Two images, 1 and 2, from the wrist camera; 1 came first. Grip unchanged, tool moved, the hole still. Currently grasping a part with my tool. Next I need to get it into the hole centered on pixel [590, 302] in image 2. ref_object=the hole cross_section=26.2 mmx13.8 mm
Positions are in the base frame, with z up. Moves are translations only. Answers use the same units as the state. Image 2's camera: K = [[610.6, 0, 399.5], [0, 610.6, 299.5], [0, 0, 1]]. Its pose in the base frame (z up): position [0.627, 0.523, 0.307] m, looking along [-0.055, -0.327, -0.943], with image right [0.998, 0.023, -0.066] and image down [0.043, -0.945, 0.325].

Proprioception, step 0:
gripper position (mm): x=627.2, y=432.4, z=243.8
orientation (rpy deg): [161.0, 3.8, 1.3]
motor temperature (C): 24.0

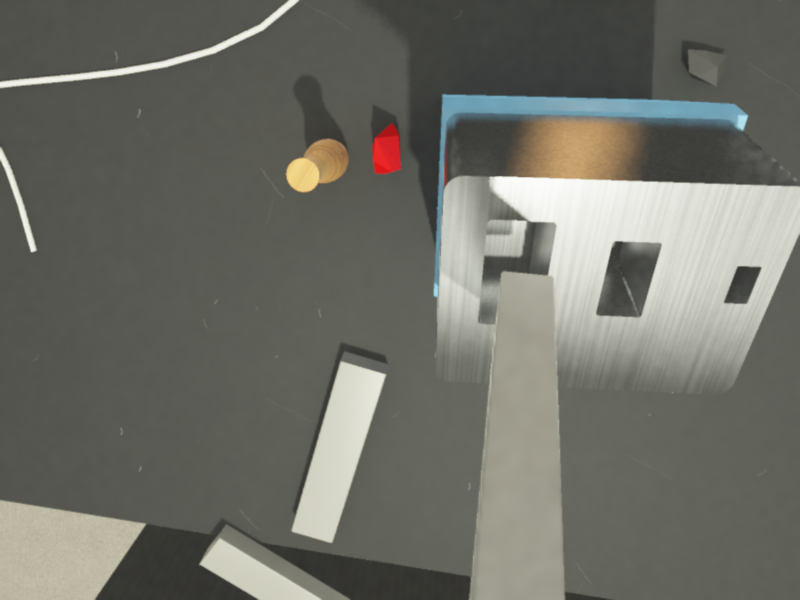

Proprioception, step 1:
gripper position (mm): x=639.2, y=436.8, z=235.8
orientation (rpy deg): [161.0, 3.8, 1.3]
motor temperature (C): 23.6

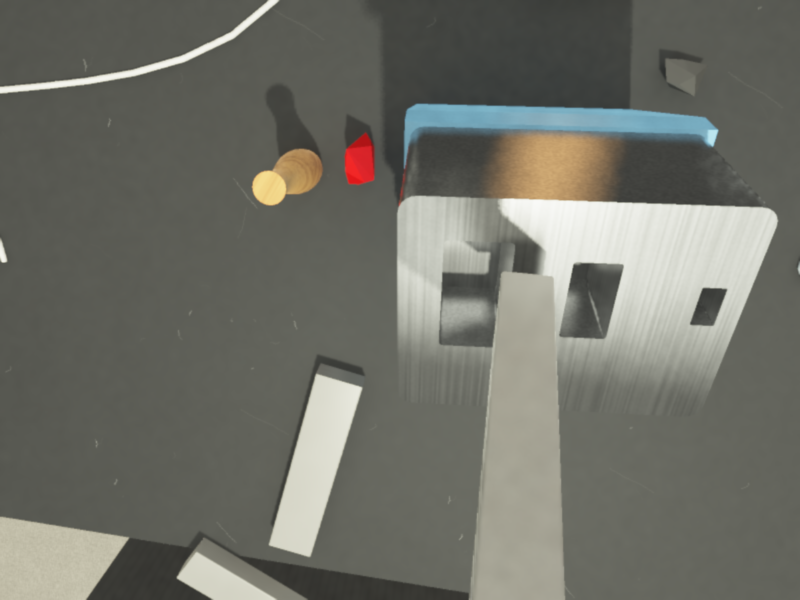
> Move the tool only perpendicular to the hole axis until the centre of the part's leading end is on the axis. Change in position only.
x=20.2, y=-1.4, z=-0.4
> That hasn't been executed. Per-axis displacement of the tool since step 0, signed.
x=12.0, y=4.4, z=-8.0
